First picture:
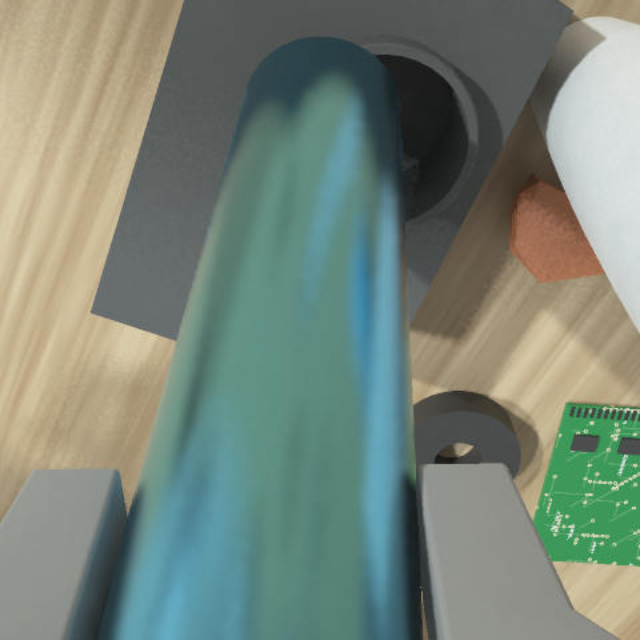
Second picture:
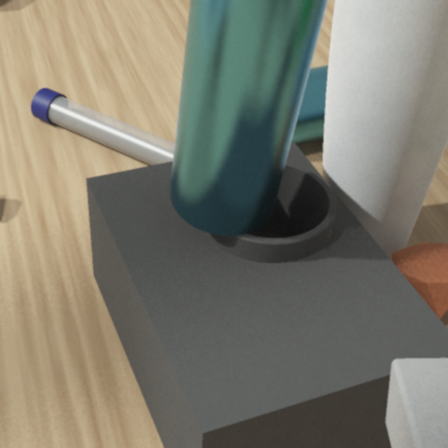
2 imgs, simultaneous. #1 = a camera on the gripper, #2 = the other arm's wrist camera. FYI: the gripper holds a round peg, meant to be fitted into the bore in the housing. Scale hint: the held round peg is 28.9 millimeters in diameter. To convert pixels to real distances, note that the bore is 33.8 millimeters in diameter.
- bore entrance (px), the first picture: [379, 144]
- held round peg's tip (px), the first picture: [321, 113]
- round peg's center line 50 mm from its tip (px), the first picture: [302, 276]
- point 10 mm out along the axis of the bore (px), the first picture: [383, 162]
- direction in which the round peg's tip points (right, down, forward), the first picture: [0.07, -0.64, 0.77]
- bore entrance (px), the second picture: [268, 198]
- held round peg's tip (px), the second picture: [222, 194]
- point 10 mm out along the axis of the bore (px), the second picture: [271, 168]
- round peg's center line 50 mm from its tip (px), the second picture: [250, 44]
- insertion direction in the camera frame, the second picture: [-0.04, 0.76, 0.64]
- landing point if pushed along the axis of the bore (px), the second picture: [222, 202]
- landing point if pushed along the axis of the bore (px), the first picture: [321, 109]
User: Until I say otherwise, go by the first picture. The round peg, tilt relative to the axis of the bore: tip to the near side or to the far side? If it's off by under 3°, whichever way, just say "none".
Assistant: near side
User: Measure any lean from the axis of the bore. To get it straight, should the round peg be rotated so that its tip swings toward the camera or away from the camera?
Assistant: Away from the camera
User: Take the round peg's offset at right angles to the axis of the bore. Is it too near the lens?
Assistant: Yes
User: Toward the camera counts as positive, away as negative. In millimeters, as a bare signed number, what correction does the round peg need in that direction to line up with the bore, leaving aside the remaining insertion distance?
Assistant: -8.4
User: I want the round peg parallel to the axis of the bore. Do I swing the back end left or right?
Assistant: right
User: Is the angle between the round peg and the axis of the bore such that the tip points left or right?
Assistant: right
